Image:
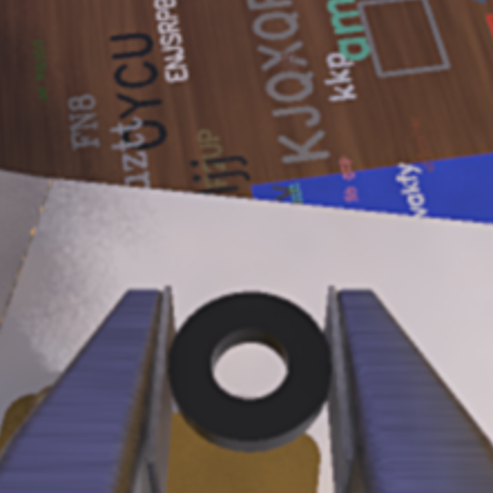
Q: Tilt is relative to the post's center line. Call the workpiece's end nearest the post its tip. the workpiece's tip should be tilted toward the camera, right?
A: no
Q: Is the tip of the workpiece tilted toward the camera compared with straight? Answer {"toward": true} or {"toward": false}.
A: {"toward": true}
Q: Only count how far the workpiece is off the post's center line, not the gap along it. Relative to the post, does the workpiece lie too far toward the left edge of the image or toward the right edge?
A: It lies too far toward the right edge.
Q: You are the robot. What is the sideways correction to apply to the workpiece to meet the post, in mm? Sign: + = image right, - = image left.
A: -30 mm
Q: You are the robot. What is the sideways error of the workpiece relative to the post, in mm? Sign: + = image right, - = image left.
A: +30 mm
